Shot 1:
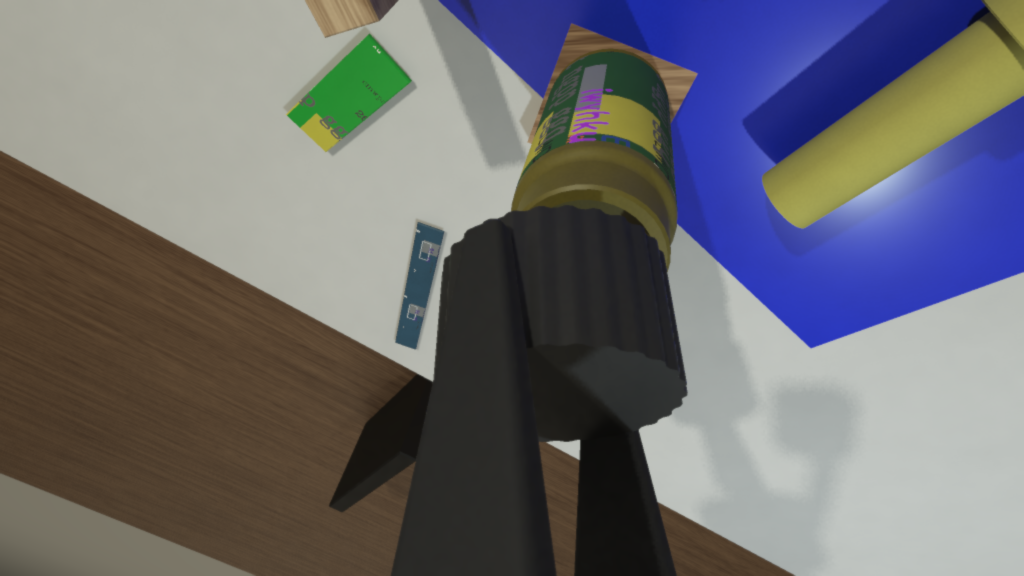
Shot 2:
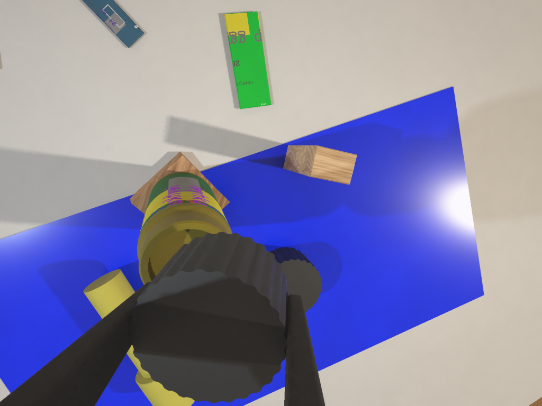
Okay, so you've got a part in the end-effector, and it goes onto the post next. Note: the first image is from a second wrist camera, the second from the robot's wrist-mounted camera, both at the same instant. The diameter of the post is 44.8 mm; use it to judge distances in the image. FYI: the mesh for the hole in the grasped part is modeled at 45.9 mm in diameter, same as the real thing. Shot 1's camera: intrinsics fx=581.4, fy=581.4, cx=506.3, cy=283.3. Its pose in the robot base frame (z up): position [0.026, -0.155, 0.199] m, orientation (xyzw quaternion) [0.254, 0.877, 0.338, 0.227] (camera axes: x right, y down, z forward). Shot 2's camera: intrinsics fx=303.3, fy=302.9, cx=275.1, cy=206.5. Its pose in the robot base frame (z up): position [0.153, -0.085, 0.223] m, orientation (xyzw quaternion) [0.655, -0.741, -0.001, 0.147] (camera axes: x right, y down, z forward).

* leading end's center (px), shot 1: [552, 277]
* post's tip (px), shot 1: [586, 258]
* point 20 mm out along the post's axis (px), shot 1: [580, 304]
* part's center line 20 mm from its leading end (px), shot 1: [556, 355]
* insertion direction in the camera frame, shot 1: [0.18, -0.61, 0.77]
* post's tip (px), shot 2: [189, 265]
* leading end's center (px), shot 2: [226, 289]
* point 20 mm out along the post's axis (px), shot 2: [192, 287]
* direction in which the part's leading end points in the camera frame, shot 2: [0.05, -0.29, 0.96]
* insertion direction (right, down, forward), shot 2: [-0.31, -0.29, 0.91]
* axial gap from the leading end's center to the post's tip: 25.2 mm
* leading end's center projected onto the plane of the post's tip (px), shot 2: [218, 261]
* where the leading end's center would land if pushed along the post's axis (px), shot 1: [564, 220]

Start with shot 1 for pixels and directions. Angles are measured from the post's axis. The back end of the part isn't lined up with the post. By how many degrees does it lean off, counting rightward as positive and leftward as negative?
+11°

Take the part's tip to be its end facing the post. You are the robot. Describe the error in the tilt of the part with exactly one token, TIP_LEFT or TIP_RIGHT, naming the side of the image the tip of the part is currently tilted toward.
TIP_LEFT

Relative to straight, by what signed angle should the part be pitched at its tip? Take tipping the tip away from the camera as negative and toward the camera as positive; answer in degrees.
-18°

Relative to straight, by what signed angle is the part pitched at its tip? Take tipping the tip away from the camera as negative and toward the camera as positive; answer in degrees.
+18°

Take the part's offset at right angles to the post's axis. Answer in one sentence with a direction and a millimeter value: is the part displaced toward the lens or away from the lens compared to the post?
It is displaced 11.0 mm toward the lens.

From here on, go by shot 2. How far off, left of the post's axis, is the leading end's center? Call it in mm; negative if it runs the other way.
-13.3

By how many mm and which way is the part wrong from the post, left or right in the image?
13.3 mm right
